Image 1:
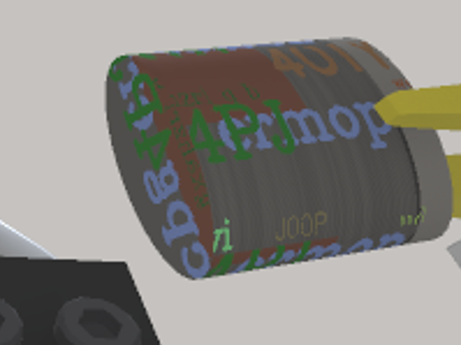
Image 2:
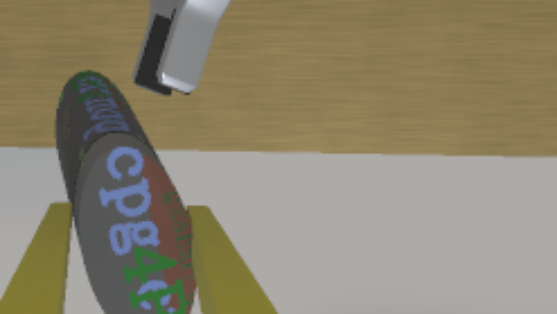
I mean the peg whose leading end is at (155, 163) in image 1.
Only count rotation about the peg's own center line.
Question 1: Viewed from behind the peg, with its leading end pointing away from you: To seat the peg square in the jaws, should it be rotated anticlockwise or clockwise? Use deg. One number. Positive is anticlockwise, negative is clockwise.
-13

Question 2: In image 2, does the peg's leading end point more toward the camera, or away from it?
Away

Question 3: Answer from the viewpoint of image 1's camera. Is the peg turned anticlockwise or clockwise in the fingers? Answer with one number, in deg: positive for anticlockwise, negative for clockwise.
-13

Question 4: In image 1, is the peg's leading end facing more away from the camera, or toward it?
Toward

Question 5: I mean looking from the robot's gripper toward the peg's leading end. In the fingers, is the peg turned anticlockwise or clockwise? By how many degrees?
13° anticlockwise
